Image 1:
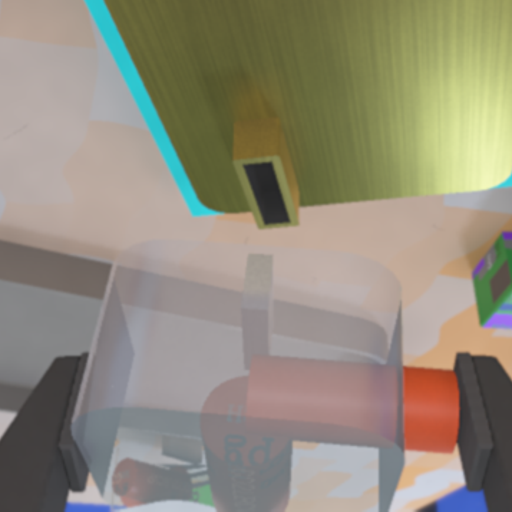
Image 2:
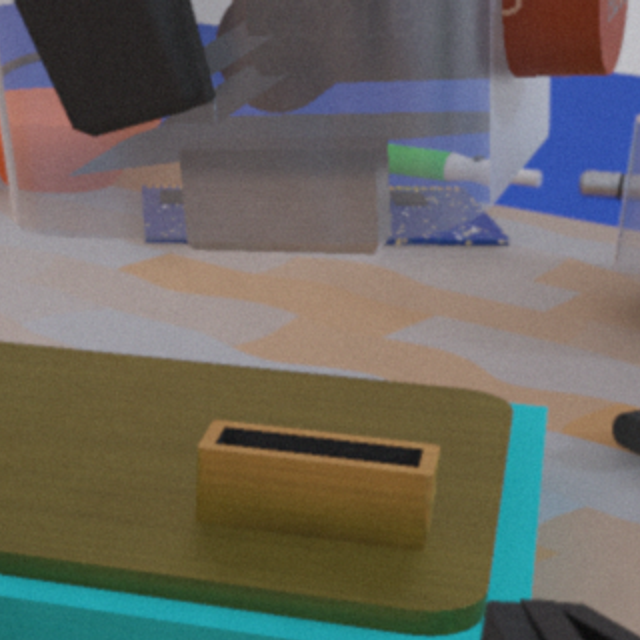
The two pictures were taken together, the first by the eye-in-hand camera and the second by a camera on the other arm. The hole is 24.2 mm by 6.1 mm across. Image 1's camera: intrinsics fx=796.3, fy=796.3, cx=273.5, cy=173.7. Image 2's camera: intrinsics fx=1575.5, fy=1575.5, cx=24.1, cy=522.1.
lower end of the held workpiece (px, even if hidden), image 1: [261, 286]
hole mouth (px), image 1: [268, 195]
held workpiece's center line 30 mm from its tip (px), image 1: [244, 439]
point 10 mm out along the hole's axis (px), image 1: [267, 235]
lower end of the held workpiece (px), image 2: [287, 246]
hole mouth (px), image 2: [318, 446]
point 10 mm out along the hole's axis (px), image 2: [325, 367]
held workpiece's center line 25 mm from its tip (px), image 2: [273, 21]
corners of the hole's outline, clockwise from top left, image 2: [224, 426], [424, 448], [419, 468], [214, 444]
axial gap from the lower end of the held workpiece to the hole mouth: 24 mm
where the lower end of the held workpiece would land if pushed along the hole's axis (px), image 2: [274, 441]
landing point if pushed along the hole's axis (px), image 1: [262, 181]
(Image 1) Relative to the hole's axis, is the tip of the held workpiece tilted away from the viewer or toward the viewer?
away
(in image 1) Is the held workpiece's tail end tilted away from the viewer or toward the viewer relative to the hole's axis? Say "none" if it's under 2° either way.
toward
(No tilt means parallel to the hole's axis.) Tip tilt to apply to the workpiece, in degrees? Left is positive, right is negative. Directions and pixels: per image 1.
+5°
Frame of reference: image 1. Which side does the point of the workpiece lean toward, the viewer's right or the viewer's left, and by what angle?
The viewer's right, 5°
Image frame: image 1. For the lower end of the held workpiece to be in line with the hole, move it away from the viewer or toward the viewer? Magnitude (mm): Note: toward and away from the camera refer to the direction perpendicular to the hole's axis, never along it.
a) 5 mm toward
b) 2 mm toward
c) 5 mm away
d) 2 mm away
c
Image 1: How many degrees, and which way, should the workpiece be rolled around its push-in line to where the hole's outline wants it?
10° counterclockwise.
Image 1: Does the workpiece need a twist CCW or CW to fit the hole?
It needs a 10° twist CCW.
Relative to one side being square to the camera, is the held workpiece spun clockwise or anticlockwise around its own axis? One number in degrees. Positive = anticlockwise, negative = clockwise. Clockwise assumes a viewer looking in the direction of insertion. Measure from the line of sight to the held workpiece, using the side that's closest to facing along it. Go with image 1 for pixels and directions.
4
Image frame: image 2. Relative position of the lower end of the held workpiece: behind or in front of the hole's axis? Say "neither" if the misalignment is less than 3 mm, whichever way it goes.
neither
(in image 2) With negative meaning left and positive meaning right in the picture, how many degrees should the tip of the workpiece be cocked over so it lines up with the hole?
-7°
